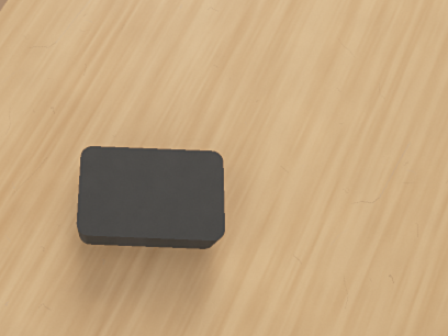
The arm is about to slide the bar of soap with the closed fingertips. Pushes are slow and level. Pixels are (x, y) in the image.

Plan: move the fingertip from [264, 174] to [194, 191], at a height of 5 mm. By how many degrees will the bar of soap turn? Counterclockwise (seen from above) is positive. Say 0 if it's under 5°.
0
